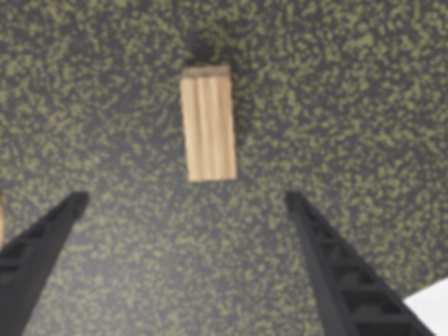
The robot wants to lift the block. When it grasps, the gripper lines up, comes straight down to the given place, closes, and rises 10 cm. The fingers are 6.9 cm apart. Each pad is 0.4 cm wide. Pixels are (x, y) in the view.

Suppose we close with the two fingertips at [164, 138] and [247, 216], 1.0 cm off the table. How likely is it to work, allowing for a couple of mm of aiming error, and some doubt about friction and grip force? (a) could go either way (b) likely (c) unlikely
c
